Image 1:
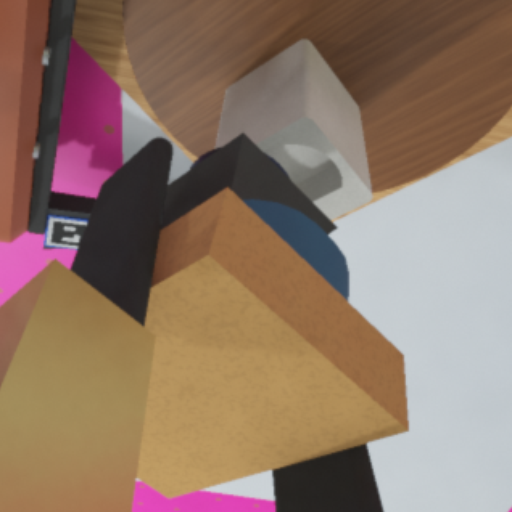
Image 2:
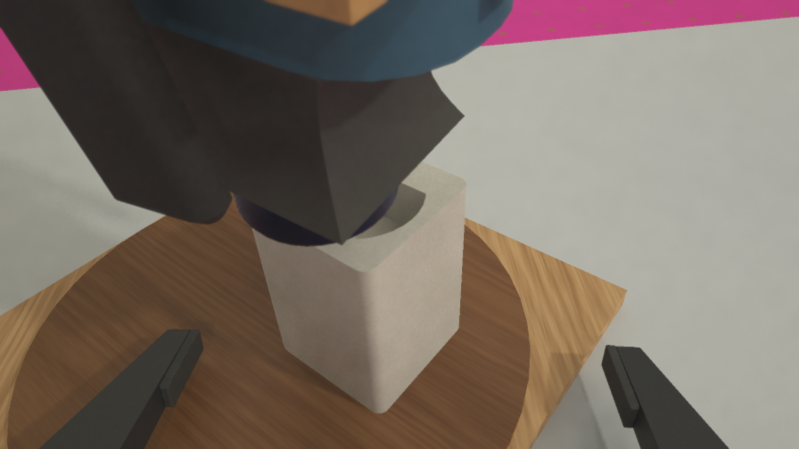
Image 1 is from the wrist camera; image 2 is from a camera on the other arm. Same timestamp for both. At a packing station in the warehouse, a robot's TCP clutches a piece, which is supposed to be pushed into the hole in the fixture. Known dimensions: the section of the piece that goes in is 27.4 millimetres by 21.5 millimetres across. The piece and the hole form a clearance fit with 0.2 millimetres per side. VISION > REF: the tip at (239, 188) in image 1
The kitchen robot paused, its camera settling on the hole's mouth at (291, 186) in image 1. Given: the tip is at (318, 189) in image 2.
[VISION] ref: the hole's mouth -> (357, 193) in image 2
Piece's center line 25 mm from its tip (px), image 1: (222, 257)
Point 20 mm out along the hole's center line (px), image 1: (290, 236)
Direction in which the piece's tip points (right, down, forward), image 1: [0.18, -0.61, 0.77]
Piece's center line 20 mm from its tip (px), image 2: (301, 87)
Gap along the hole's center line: 12.3 mm
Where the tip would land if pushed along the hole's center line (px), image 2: (327, 243)
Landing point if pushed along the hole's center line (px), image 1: (243, 159)
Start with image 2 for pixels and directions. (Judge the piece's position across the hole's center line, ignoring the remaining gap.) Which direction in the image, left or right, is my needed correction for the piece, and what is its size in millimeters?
Right, 7.0 mm
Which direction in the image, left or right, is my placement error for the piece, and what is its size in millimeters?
Left, 7.0 mm
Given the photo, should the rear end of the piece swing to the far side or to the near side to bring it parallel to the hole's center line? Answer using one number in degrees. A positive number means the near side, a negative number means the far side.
-5
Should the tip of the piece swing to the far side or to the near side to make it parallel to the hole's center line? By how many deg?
5° to the near side
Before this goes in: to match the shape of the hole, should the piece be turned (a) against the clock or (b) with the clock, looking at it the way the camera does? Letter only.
b
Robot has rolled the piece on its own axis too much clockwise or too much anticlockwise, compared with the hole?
anticlockwise
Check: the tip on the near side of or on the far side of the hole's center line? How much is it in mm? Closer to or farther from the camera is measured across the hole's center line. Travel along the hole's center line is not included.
13.8 mm to the near side
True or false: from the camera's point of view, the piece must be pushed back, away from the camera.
True
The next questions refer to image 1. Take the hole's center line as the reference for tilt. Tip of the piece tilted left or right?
Right
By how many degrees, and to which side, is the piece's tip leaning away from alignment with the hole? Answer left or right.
5 degrees, right
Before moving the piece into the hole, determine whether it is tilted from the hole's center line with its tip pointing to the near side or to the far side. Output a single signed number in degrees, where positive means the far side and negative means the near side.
1
